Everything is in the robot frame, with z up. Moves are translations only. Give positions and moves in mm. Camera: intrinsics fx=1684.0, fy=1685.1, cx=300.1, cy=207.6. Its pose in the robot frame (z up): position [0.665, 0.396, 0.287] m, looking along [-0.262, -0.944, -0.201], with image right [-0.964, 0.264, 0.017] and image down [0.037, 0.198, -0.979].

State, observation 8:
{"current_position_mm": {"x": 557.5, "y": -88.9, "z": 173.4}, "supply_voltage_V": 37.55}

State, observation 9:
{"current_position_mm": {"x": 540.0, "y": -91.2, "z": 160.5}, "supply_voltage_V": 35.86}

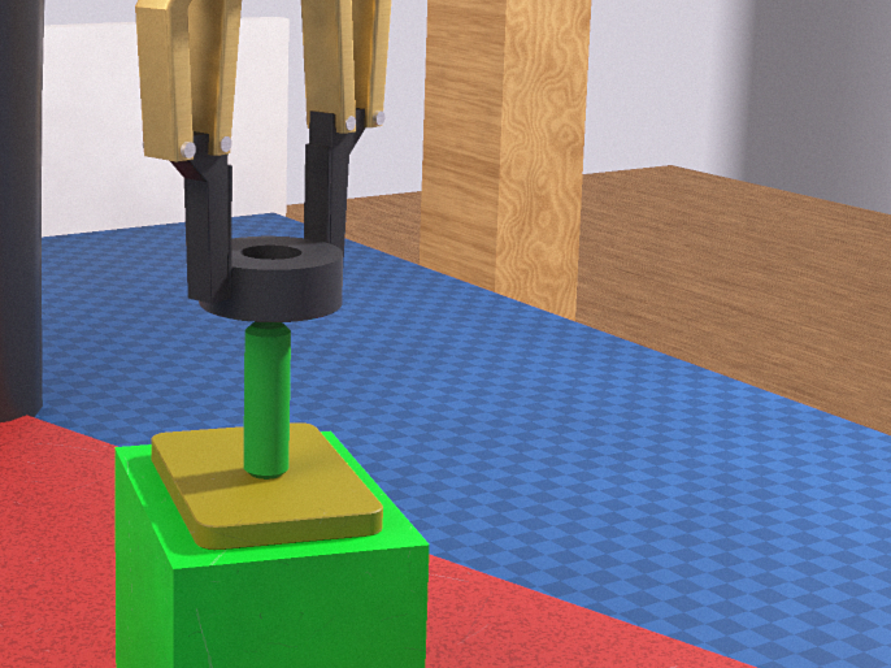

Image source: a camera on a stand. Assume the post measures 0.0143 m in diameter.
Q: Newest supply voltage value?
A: 35.86 V

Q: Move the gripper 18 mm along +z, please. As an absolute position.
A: {"x": 540.0, "y": -91.2, "z": 178.5}

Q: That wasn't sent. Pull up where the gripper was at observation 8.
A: {"x": 557.5, "y": -88.9, "z": 173.4}
